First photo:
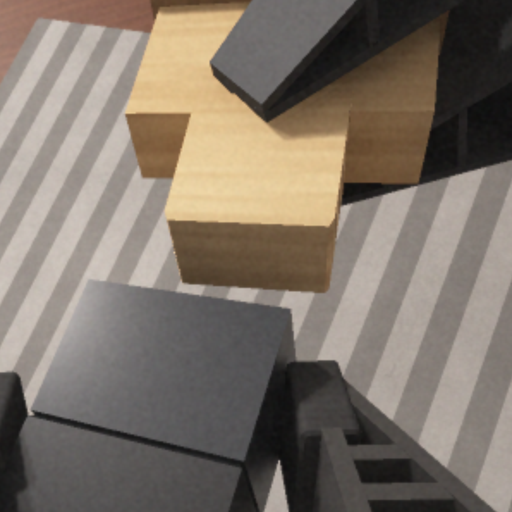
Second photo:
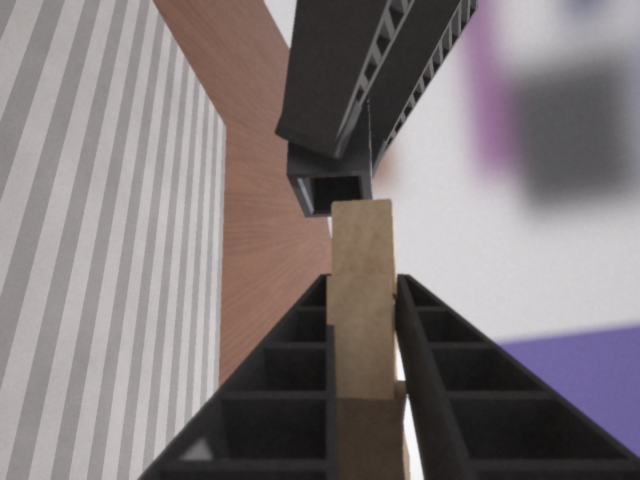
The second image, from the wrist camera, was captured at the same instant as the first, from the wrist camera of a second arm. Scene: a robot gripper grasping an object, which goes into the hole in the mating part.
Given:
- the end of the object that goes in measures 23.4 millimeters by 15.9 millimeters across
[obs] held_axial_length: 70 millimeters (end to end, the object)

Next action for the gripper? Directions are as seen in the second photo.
Tilt the object's rear end 7 degrees toward the camera, pivoting on its tip. Turn it 3 degrees clockwise, as seen from its rear end. Shift the object 9 mm left and 8 mm away from the camera. Then guide it straight in.
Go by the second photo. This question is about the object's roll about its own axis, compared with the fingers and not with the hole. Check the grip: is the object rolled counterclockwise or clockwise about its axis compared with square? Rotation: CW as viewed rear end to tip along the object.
Counterclockwise
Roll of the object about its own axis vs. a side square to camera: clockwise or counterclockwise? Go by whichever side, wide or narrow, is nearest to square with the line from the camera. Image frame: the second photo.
Counterclockwise
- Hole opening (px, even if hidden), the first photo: (198, 336)
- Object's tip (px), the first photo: (248, 257)
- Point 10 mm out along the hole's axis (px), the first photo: (216, 285)
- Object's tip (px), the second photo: (365, 212)
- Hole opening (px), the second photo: (333, 196)
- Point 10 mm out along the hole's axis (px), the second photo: (333, 226)
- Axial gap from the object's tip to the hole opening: 9 mm
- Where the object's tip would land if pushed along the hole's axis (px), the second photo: (364, 185)
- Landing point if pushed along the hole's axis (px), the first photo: (231, 307)
